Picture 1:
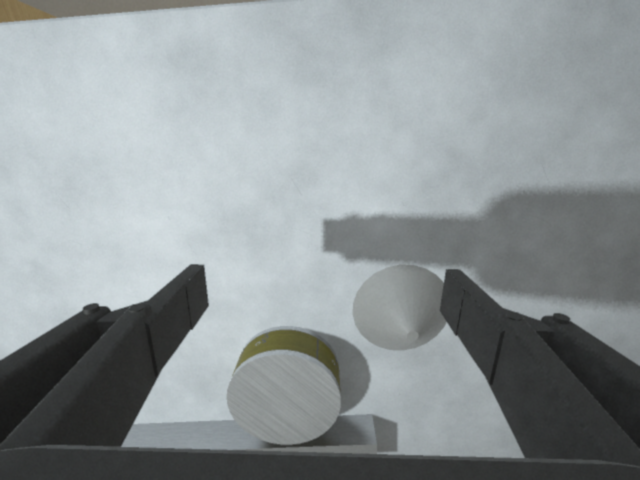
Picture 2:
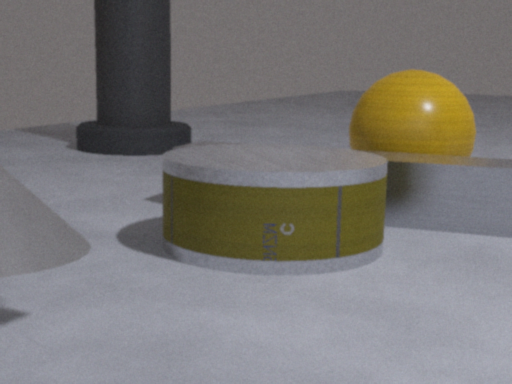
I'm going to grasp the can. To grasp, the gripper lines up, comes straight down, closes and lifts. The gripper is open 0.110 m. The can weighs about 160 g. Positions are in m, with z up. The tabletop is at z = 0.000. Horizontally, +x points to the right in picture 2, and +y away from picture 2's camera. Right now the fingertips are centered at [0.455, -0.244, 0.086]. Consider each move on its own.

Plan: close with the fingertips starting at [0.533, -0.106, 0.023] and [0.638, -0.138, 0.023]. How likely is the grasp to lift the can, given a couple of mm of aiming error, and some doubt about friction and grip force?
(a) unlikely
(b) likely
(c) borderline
a

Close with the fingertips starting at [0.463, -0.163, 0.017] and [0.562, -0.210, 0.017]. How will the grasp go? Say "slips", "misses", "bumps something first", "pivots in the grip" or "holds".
slips

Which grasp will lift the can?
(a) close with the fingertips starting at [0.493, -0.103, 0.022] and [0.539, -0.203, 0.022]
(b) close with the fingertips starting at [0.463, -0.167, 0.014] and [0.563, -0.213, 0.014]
(a)
